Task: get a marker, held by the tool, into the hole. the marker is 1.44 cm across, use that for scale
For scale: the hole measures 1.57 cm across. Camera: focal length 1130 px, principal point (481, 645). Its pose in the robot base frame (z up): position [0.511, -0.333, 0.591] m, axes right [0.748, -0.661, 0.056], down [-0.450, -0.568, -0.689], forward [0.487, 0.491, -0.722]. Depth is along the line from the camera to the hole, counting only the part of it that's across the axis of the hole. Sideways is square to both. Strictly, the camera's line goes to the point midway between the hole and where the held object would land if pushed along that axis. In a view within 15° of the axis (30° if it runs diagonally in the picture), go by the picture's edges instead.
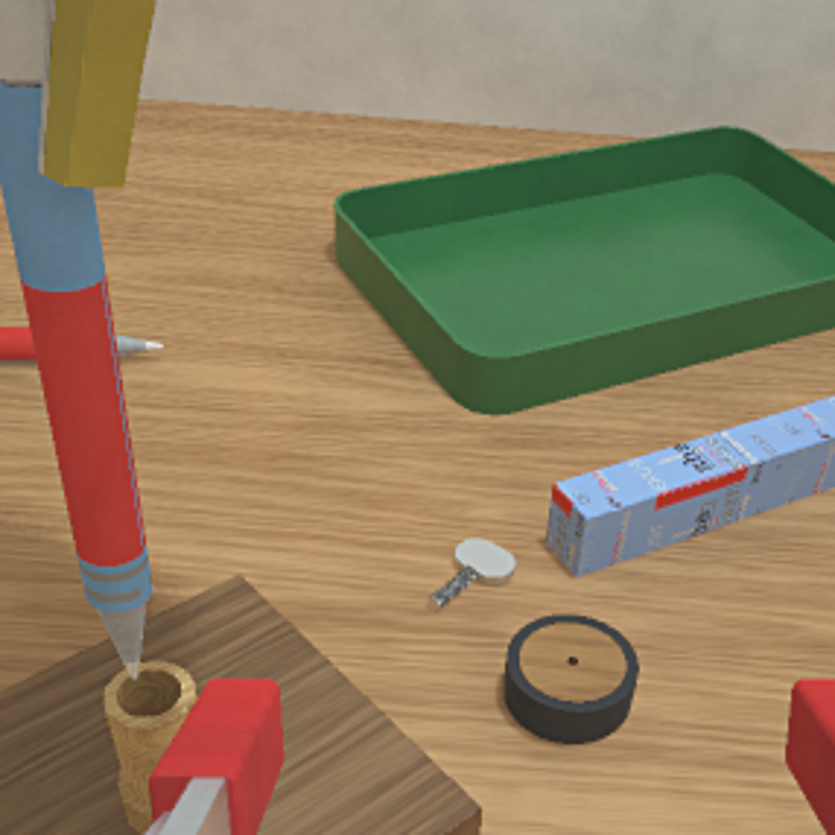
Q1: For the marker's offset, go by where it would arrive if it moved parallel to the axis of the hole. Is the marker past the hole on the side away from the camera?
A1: No
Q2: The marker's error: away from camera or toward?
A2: Toward the camera.
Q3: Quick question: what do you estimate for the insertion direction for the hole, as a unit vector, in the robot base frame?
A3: [0.00, 0.00, -1.00]
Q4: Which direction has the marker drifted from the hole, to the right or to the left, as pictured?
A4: It has drifted to the left.
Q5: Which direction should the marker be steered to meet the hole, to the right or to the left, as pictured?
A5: It should be steered to the right.
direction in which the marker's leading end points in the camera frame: [-0.09, 0.72, 0.69]
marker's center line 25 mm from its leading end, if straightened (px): (115, 601)
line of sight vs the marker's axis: 45°
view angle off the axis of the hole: 43°
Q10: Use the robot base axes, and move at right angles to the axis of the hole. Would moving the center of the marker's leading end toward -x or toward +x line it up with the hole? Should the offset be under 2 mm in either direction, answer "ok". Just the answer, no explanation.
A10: +x
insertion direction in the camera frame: [-0.06, 0.69, 0.72]
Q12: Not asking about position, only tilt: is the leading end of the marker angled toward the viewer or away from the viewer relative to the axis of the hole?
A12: toward
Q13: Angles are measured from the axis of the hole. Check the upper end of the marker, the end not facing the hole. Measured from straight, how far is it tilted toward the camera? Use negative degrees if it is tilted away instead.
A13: -2°
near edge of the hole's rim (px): (154, 716)
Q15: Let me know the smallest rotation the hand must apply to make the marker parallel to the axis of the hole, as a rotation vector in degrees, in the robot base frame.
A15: [1, -3, 0]
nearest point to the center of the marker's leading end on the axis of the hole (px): (142, 667)
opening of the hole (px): (149, 692)
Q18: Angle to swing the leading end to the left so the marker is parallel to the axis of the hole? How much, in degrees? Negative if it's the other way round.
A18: -3
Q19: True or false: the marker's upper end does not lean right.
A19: false
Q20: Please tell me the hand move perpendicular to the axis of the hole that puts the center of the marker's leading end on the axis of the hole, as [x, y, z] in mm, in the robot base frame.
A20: [3.1, 1.6, 0.0]
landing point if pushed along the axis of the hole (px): (140, 702)
